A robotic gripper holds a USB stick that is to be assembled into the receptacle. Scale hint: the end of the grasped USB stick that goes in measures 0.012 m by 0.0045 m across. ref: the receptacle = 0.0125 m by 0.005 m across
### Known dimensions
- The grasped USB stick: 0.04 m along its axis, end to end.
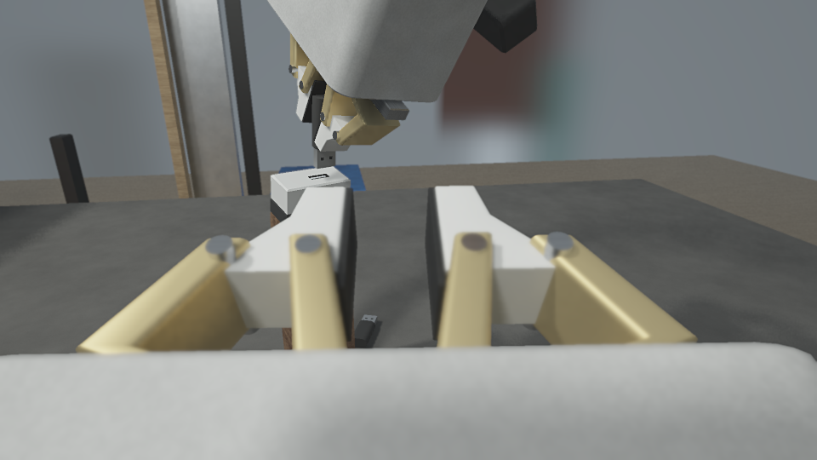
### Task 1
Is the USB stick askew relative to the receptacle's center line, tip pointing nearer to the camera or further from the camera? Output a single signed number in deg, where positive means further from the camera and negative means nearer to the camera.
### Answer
-1

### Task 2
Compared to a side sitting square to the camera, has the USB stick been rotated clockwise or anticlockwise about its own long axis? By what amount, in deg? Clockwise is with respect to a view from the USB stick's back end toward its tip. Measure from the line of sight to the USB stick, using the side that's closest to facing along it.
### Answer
Anticlockwise, 27°

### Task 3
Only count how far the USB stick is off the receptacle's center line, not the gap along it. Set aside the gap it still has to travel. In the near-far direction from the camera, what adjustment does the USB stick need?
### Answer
Move it farther from the camera.

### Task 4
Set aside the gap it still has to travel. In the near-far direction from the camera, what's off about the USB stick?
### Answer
It's too near the camera.
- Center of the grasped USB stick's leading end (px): (324, 166)
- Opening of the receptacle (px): (318, 176)
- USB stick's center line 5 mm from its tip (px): (324, 158)
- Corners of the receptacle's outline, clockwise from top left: (307, 176), (326, 173), (330, 176), (311, 179)
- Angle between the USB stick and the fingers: 21°
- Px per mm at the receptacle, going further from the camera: 0.7
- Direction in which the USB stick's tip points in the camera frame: [-0.10, 0.86, 0.50]
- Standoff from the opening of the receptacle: 10.1 mm
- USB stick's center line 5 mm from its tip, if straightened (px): (325, 158)
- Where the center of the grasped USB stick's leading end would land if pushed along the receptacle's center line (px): (323, 182)
